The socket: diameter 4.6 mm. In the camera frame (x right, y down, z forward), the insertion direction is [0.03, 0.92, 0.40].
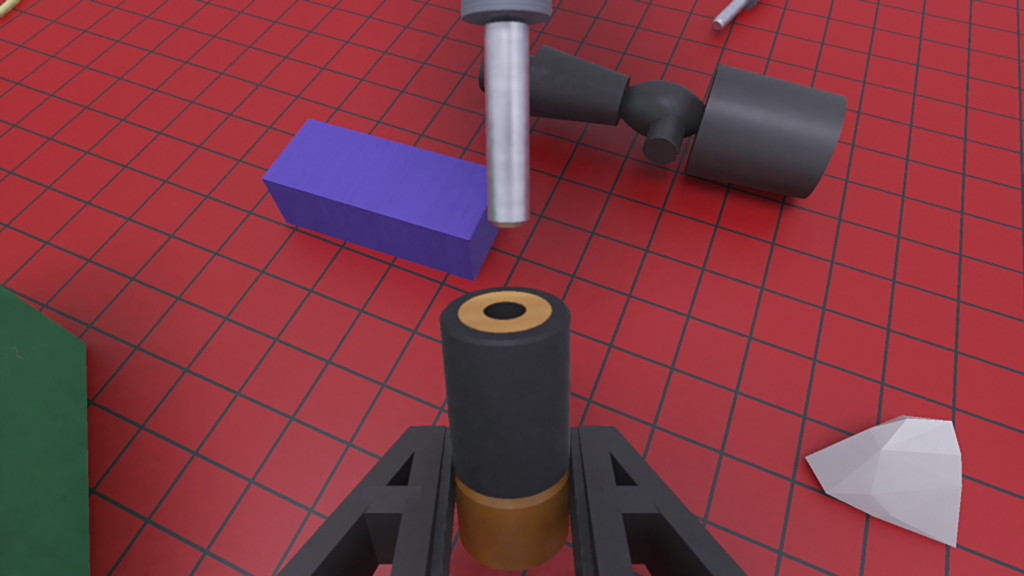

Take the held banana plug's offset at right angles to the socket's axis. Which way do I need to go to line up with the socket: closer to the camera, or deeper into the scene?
Deeper into the scene.
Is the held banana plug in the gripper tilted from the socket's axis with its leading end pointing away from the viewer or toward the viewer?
toward
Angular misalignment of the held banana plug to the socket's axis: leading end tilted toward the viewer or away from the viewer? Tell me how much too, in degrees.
toward, 9 degrees
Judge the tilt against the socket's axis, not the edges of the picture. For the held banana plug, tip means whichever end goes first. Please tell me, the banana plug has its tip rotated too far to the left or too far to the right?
Too far to the left.
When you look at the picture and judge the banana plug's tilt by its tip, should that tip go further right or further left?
The tip should go further right.
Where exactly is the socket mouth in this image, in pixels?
[504, 310]
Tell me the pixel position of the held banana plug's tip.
[508, 225]
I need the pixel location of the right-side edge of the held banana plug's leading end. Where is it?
[523, 225]
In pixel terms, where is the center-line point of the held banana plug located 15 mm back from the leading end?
[506, 55]
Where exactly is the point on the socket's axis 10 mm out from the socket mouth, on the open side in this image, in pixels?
[500, 218]
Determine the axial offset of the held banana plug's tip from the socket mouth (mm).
9.9 mm
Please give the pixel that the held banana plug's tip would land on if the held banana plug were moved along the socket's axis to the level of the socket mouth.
[512, 319]
